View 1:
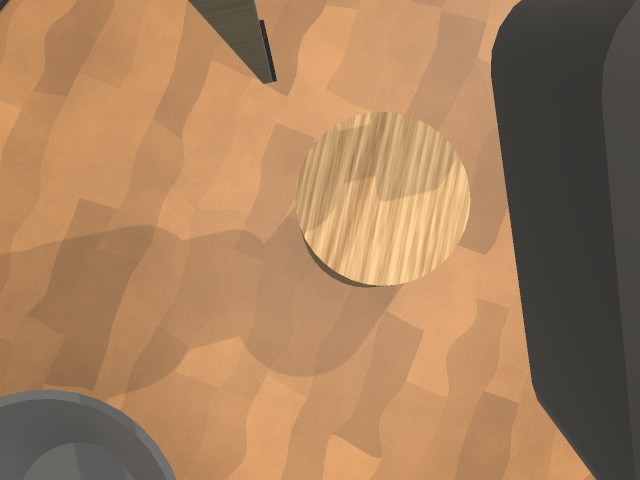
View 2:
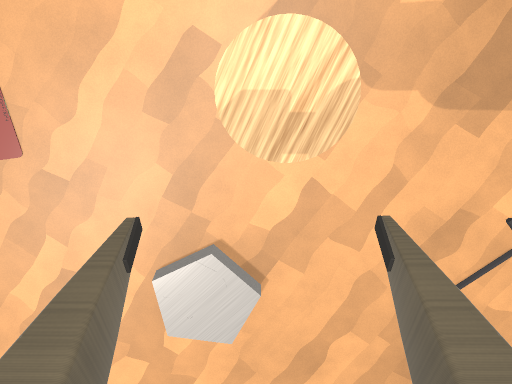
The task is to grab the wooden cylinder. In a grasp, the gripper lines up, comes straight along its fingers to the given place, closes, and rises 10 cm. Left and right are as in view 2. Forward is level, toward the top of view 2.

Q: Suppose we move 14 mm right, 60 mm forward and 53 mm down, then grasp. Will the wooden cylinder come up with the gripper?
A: No
